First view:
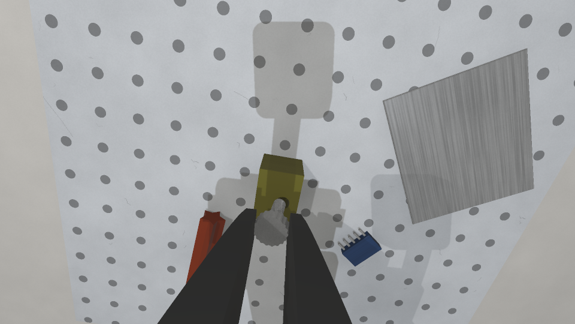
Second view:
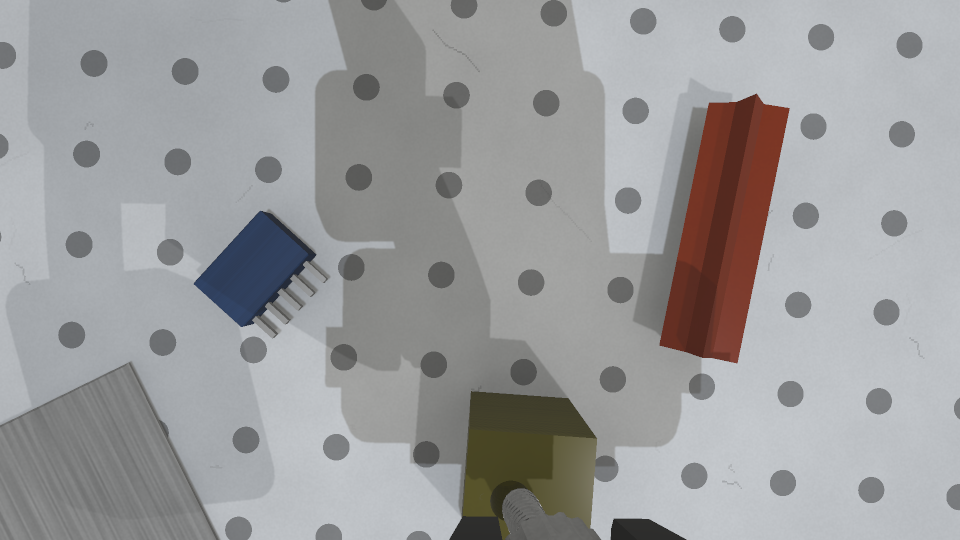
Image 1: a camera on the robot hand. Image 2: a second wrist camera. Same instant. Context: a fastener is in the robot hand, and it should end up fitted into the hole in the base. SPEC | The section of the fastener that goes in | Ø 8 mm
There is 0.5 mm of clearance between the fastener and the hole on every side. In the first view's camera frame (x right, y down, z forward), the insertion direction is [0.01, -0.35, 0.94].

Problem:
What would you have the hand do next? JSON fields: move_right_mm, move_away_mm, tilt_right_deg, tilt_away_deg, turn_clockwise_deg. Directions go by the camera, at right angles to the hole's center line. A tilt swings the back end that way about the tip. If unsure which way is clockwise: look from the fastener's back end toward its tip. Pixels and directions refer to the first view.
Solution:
{"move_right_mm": 1.8, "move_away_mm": 0.3, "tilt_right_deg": 8, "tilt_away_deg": -3, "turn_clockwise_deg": 0}
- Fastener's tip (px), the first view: [279, 203]
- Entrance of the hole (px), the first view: [282, 203]
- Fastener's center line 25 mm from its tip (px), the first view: [271, 228]
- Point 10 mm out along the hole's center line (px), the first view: [281, 211]
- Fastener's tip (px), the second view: [519, 506]
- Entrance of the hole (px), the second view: [510, 501]
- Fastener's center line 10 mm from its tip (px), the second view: [532, 532]
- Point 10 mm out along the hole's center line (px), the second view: [515, 529]
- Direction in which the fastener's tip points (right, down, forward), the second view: [-0.14, 0.05, 0.99]
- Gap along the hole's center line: 1.6 mm
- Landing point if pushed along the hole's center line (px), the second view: [519, 502]
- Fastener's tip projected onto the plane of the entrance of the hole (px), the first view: [279, 202]
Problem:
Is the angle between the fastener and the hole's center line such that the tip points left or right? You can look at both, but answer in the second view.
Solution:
Left
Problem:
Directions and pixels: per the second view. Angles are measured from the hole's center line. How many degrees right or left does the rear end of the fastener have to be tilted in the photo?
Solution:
8° left.
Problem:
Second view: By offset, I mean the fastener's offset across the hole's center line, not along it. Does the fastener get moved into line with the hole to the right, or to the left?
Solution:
left
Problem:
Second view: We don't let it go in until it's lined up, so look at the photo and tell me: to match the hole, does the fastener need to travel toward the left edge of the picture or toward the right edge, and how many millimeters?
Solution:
Toward the left edge, 1.7 mm
